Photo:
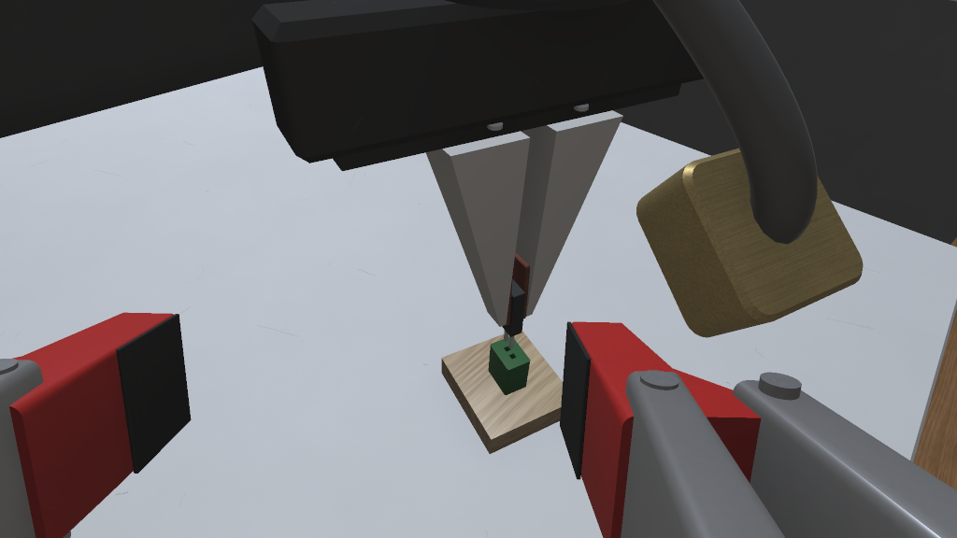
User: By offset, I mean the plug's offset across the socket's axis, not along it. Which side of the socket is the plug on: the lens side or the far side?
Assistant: the far side

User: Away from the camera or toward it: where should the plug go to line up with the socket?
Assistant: Toward it

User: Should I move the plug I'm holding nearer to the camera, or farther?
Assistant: I should move it nearer.

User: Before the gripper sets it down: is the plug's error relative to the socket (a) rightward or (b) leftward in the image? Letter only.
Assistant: b
